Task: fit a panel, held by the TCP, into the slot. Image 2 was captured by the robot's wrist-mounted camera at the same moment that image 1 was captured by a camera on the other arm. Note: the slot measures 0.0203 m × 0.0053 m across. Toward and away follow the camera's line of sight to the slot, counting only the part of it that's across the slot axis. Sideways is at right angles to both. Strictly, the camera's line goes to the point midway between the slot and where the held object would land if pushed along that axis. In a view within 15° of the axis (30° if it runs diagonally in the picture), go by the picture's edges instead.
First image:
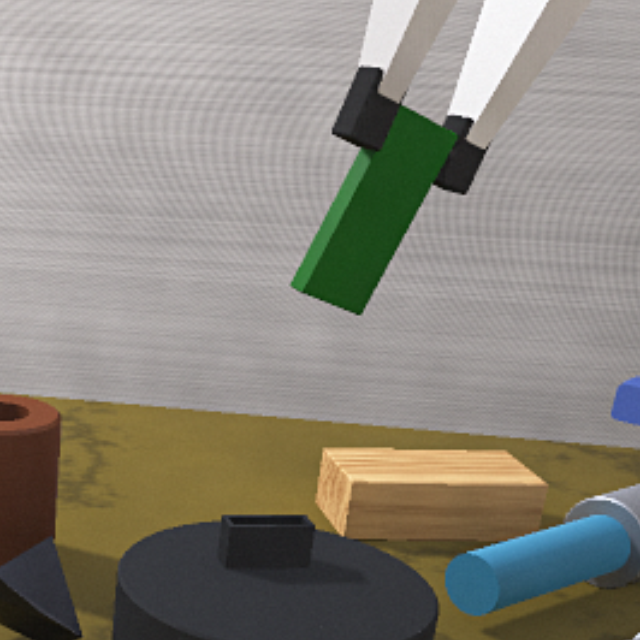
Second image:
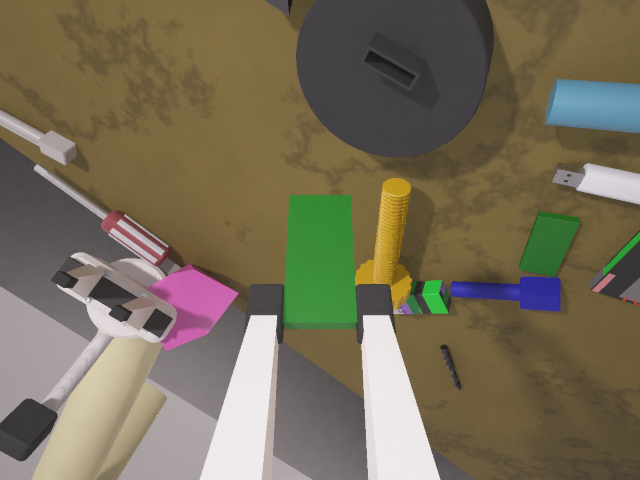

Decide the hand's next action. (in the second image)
Tilt the panel's back end 22° left, pivoting on its tip. Turn it 19° clockwise, as seen from its back end. Move the panel 17.3 mm closer to the camera. Then push it straight in.
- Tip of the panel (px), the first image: (325,301)
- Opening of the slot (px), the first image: (268,520)
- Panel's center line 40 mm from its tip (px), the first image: (413,135)
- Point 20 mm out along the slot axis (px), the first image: (277,448)
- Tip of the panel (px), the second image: (319,199)
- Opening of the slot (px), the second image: (389,68)
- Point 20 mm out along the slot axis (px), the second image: (375,93)
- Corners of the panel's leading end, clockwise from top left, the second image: (289,194), (350,194), (349,203), (290,203)
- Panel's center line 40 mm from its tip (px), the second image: (319,311)
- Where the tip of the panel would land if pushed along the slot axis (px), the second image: (371,104)
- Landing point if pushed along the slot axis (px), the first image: (290,546)

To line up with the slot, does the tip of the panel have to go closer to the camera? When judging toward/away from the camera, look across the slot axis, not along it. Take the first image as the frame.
No

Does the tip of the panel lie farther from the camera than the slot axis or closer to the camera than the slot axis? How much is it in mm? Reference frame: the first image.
Closer, 16.1 mm
